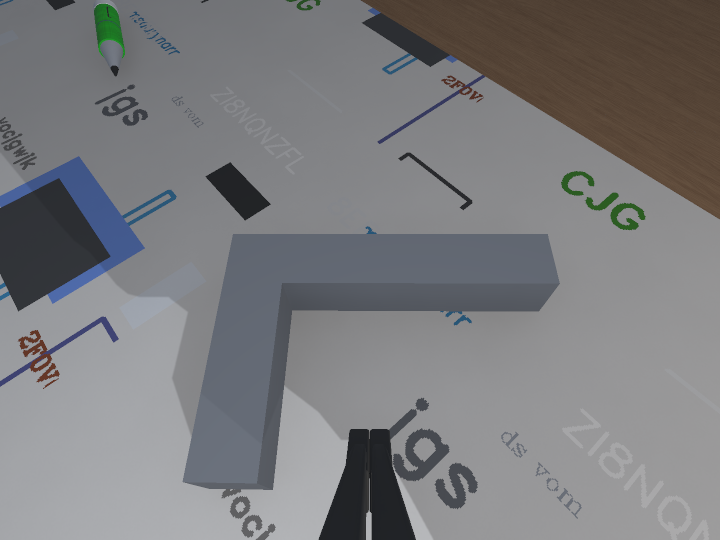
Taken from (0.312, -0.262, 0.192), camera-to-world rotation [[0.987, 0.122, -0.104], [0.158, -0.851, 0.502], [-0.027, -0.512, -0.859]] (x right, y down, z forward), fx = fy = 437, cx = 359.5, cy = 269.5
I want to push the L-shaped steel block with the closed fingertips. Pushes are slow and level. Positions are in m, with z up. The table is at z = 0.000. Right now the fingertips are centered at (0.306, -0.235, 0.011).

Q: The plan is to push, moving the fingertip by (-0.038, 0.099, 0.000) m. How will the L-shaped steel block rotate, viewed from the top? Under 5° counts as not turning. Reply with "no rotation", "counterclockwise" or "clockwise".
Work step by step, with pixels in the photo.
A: The push goes from (369, 446) to (323, 230).
In the photo, it goes mostly up.
The center of mass is at (342, 308).
The push's line passes through the center of mass.
Pushing up, through the center of mass, slides it with almost no turn.
Answer: no rotation

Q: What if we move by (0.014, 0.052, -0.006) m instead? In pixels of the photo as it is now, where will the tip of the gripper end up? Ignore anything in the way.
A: (417, 333)

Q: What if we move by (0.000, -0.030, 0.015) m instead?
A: (355, 536)

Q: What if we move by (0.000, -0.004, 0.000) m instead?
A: (367, 458)
